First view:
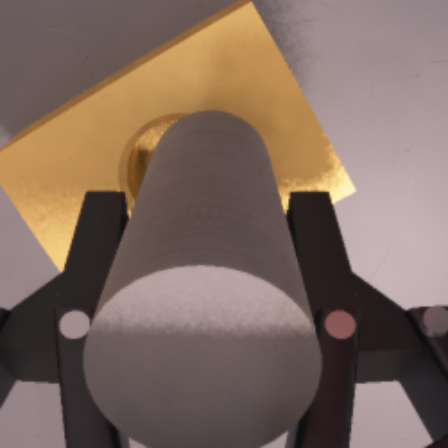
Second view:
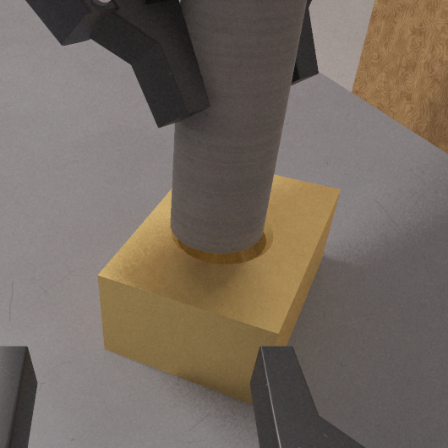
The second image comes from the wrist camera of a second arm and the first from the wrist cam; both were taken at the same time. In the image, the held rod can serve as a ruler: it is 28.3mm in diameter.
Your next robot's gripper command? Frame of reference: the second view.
Shift the held rod 0.19 cm to the right and 0.83 cm away from the viewer. Then slide it straight in.
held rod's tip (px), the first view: (211,168)
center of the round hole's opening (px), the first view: (183,177)
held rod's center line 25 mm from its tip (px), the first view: (209,204)
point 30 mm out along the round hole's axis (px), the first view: (177,220)
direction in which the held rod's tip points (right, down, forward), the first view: [0.02, -0.25, 0.97]
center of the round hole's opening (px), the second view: (221,232)
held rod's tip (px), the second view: (216,225)
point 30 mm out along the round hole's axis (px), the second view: (231,147)
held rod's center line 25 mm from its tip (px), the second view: (225,149)
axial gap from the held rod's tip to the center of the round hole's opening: 0.83 cm
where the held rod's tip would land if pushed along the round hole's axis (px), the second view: (214,246)
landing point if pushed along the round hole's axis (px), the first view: (210,158)
